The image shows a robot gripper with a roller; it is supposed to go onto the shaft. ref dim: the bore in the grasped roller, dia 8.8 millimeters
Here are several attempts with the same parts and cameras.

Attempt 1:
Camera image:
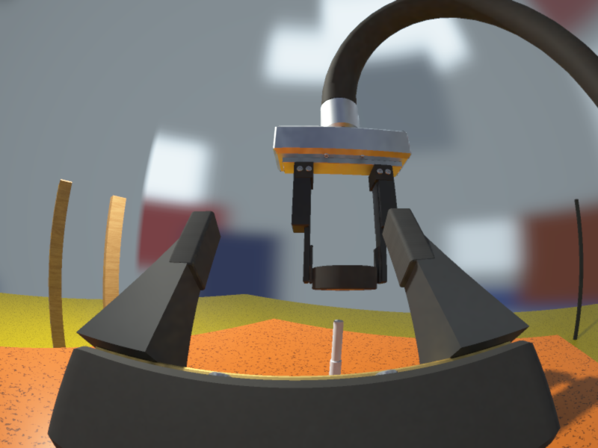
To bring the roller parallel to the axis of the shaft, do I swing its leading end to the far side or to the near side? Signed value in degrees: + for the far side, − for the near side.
+7.6

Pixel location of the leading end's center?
(344, 289)

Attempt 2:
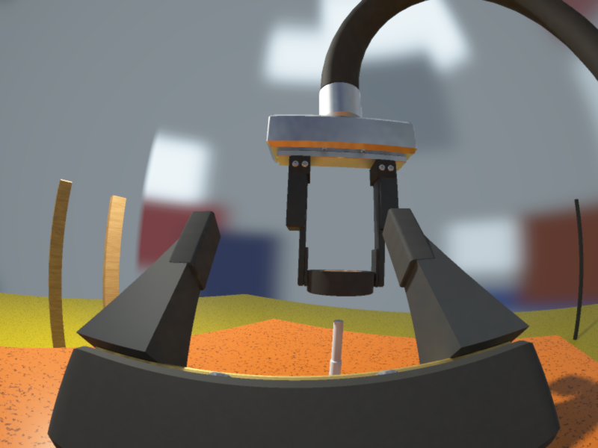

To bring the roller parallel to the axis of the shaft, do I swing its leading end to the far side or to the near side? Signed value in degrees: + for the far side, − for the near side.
0.0

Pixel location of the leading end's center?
(340, 292)

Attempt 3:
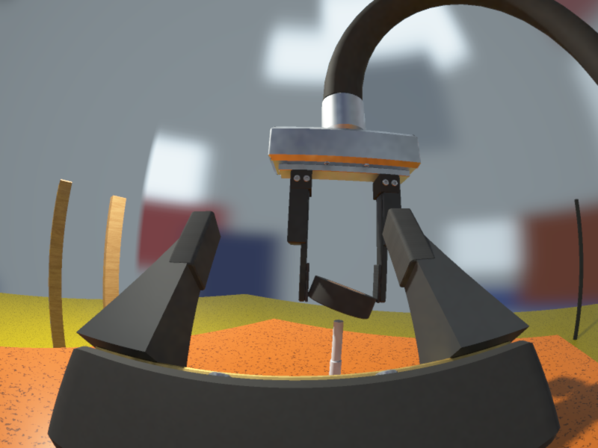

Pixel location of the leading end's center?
(337, 306)

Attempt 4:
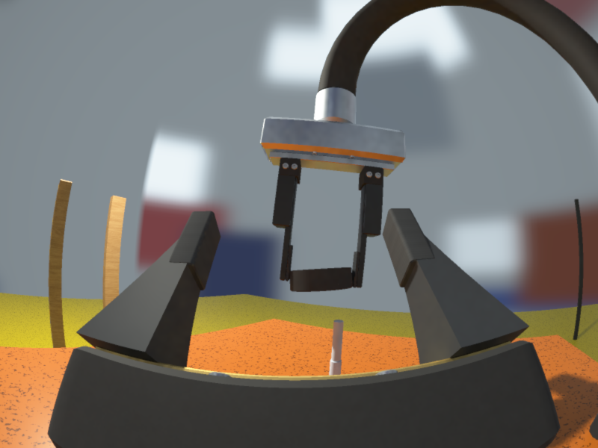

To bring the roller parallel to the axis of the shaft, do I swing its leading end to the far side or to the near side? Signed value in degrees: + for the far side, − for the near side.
+2.6

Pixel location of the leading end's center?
(321, 289)

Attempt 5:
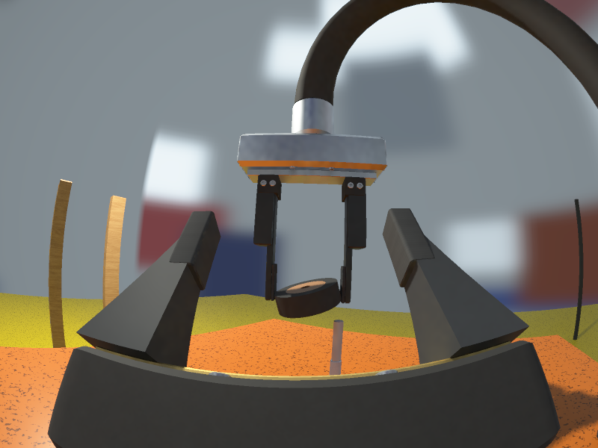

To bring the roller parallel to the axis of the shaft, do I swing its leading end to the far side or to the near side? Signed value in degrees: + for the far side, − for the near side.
-7.8

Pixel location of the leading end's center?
(310, 306)

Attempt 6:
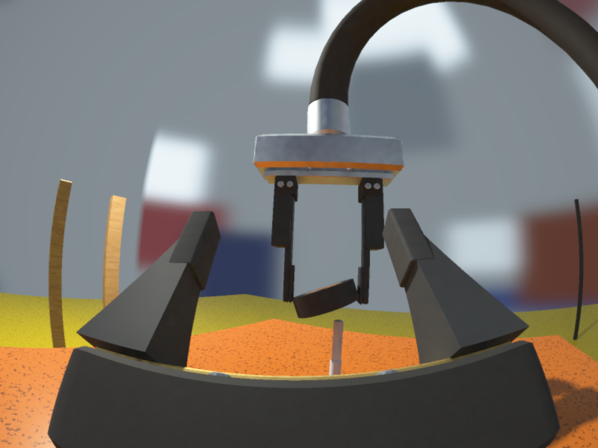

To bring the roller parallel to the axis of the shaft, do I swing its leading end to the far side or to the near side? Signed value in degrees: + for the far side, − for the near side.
+2.2

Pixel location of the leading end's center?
(328, 308)
